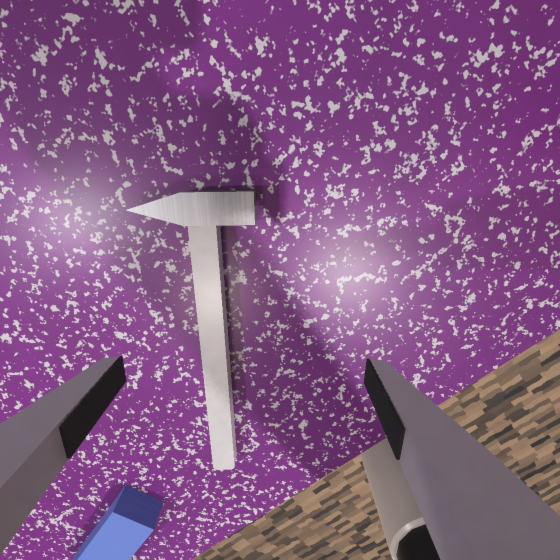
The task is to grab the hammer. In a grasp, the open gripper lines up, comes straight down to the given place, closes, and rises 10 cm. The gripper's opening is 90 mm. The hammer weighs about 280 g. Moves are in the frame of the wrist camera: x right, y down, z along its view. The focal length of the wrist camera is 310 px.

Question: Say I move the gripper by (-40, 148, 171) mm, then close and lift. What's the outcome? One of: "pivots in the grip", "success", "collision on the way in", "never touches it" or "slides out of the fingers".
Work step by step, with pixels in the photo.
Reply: Open fingertips: (173, 475) and (271, 475)
Their height above the table: 13 mm
Way in: clear.
Between the pads: nothing. They close 6 mm to the side of it.
Answer: never touches it

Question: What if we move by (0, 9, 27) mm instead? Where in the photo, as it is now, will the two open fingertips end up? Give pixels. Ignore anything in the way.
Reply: (154, 372) and (349, 373)
